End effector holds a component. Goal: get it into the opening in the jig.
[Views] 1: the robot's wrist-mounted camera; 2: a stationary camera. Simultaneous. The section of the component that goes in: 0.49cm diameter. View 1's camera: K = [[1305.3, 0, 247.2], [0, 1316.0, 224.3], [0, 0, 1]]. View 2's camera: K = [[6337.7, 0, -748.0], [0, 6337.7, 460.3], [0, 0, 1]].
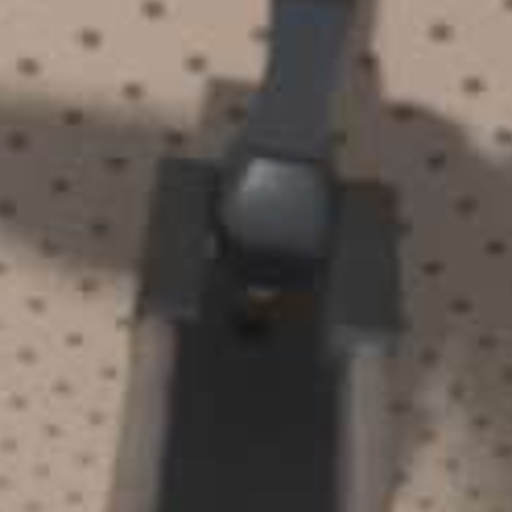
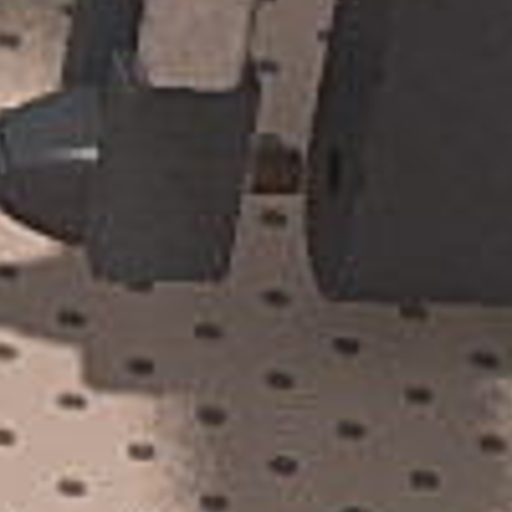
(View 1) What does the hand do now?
It's lined up and straight, so guide it straight in.
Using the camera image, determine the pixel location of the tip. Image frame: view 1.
(256, 306)
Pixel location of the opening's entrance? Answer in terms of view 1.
(253, 323)
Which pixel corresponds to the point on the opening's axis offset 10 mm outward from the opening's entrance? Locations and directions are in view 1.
(261, 276)
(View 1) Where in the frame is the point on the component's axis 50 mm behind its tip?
(310, 6)
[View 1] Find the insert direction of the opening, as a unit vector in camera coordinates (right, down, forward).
[-0.11, 0.67, 0.74]
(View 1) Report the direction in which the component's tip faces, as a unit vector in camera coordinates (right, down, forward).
[-0.11, 0.67, 0.74]
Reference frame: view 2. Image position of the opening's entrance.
(334, 172)
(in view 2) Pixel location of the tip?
(298, 171)
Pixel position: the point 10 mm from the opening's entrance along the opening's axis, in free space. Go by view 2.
(237, 169)
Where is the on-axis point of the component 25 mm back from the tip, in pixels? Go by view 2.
(54, 165)
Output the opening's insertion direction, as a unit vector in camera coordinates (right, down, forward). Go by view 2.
[1.00, 0.02, 0.05]
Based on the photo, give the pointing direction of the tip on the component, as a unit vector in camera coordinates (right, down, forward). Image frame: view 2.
[1.00, 0.02, 0.05]
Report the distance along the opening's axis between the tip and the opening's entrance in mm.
4 mm
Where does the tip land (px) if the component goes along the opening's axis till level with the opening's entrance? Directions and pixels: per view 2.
(334, 172)
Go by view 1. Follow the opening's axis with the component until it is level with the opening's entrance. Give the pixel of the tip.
(253, 323)
